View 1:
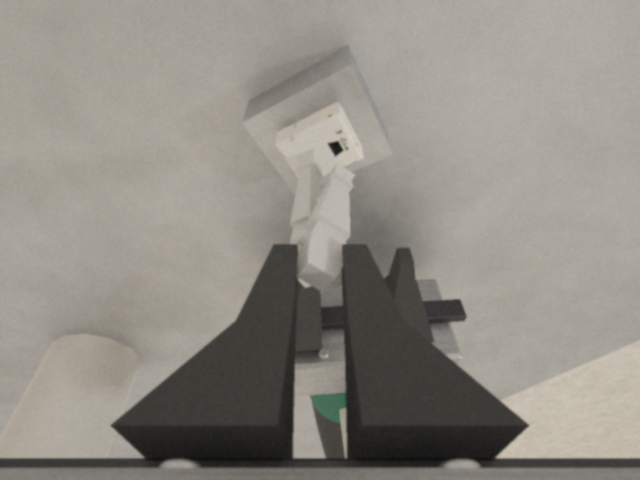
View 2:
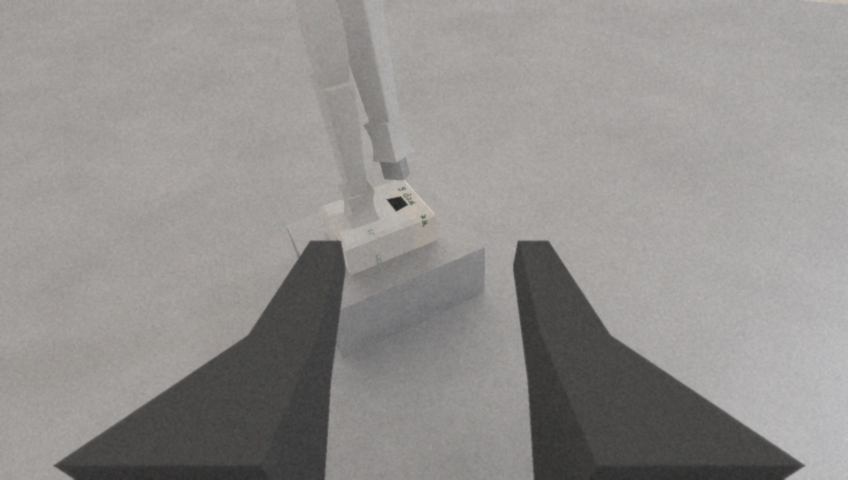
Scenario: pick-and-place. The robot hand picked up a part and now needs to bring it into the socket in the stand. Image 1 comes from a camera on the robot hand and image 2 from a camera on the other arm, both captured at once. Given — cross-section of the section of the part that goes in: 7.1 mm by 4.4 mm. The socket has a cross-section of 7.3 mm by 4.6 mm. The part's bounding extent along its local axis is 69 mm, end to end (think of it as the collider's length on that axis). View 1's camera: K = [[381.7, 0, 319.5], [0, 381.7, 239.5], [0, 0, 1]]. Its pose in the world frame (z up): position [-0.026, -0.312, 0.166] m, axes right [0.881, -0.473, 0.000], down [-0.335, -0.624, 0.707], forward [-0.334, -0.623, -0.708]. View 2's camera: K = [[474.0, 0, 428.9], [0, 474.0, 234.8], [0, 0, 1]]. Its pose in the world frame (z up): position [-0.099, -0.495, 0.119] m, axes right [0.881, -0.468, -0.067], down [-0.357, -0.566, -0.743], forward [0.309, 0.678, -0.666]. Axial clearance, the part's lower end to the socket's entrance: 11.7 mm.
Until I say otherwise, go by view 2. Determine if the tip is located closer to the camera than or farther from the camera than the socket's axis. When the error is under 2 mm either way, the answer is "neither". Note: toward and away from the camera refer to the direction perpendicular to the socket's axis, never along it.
closer

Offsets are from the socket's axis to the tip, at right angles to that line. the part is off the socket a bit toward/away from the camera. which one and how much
toward, 3 mm

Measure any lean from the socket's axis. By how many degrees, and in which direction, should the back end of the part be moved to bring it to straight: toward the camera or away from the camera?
15°, toward the camera

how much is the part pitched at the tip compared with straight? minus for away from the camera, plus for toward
+15°

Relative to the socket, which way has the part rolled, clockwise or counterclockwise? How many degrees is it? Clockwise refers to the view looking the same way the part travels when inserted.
30° counterclockwise

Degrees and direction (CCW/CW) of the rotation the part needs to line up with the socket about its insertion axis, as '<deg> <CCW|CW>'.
30 CW

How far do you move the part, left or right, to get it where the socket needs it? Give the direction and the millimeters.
1 mm left

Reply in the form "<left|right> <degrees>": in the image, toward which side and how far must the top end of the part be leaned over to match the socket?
right 6

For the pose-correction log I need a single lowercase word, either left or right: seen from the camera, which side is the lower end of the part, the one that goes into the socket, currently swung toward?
right

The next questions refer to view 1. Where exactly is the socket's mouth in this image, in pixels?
(336,147)

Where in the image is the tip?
(341,171)

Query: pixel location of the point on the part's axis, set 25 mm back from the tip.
(334,198)

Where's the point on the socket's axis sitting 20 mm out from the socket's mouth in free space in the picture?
(337,177)

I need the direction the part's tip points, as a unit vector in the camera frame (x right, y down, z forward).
[0.13, -0.51, 0.85]

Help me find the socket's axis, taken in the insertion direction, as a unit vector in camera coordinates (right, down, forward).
[0.00, -0.71, 0.71]

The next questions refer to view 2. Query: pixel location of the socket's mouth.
(397,202)

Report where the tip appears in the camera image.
(398,177)

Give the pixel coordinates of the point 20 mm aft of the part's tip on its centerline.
(381,106)

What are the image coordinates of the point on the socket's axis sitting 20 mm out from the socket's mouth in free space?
(389,145)

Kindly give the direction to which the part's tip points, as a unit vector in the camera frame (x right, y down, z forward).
[0.20, 0.87, 0.46]

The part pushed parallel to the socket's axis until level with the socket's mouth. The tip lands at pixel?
(402,209)

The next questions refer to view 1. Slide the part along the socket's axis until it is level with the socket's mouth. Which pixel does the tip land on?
(340,154)
